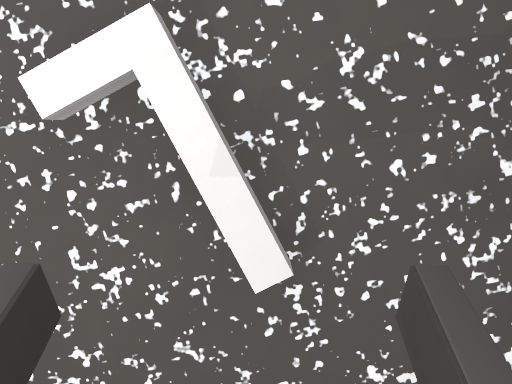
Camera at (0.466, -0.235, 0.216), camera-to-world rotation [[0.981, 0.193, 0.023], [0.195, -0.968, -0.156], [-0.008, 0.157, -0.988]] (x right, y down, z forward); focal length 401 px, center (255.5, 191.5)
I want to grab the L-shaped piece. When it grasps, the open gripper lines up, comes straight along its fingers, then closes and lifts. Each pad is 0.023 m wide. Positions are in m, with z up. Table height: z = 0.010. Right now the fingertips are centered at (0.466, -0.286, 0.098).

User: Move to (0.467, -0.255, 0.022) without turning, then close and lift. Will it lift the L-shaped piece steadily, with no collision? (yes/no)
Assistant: yes

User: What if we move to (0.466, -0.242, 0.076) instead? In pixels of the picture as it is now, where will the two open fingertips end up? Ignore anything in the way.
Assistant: (98, 147) and (411, 148)

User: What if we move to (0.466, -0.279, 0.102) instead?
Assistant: (47, 274) and (413, 275)

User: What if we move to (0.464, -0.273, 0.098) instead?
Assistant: (50, 249) and (407, 251)

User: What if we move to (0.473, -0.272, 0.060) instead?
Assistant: (122, 223) and (393, 224)

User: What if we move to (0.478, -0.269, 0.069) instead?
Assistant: (128, 223) and (418, 224)
